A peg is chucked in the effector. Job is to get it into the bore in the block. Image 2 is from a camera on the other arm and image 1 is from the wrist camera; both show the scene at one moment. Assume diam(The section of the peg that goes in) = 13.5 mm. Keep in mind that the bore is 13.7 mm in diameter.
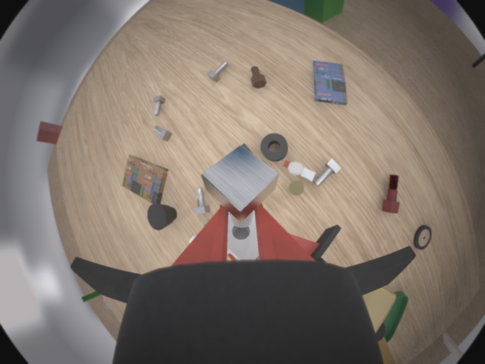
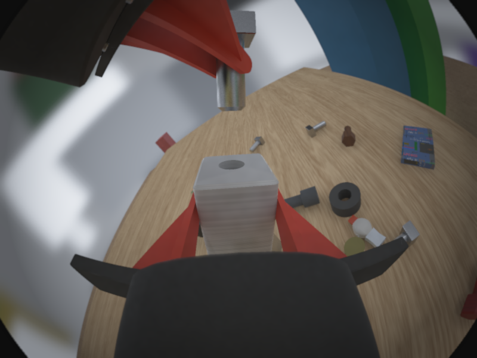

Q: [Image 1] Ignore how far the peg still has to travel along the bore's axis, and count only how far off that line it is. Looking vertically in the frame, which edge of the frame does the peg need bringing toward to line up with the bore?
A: The bottom edge
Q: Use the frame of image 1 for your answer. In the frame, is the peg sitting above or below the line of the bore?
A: Above
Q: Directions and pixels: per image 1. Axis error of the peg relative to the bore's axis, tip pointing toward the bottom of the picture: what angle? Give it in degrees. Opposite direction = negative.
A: 2
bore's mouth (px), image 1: (240, 231)
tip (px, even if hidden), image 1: (241, 218)
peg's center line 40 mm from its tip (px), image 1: (240, 184)
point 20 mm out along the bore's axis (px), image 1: (240, 223)
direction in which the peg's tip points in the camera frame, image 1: [0.01, 0.53, 0.85]
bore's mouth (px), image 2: (231, 164)
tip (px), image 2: (231, 110)
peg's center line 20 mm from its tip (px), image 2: (230, 70)
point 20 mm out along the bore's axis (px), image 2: (229, 126)
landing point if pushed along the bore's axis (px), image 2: (234, 164)
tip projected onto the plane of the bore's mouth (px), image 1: (242, 229)
